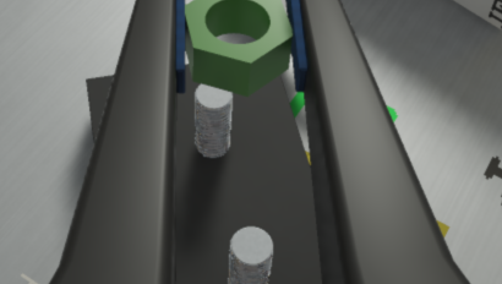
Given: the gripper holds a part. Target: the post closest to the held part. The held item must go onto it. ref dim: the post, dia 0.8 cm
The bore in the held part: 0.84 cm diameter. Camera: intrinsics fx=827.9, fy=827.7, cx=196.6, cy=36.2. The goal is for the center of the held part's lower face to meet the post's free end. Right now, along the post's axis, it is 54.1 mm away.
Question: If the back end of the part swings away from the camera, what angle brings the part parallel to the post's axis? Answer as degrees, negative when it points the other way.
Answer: -2
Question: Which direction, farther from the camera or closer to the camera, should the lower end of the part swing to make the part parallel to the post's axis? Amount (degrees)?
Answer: 2° farther
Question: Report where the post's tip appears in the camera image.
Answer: (252, 245)
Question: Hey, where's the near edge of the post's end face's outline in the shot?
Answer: (250, 264)
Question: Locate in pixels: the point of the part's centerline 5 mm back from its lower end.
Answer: (237, 30)
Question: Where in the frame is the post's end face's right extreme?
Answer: (273, 247)
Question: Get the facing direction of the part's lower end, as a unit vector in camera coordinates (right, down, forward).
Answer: [-0.01, 0.69, 0.73]
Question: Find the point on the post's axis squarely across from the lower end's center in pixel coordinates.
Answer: (270, 56)
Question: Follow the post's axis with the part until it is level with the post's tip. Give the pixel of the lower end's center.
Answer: (225, 245)
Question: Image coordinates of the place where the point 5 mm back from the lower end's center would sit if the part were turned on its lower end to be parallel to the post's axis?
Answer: (236, 31)
